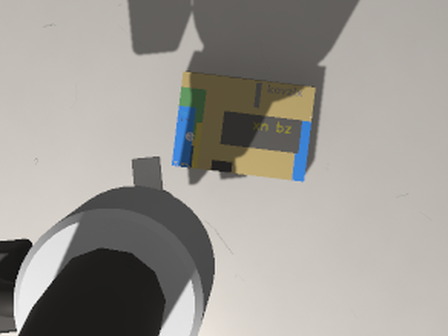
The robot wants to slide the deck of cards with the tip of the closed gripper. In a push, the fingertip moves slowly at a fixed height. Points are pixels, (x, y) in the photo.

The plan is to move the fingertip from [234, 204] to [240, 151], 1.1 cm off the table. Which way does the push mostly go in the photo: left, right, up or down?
up

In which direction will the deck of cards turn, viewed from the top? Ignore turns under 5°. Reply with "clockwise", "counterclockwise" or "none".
none
